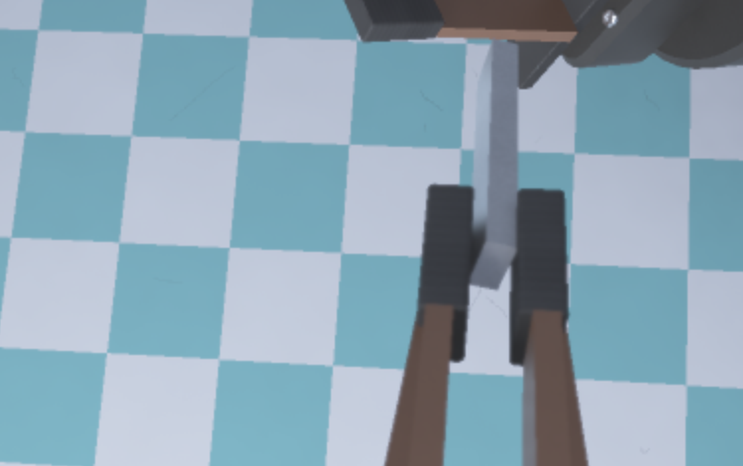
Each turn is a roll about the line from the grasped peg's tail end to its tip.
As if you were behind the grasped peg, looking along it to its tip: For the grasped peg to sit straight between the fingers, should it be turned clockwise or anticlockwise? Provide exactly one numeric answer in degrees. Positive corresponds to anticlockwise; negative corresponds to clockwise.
13
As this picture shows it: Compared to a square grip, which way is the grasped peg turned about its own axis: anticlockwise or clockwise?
Clockwise
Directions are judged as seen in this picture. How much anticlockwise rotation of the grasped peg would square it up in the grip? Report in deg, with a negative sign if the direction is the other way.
13
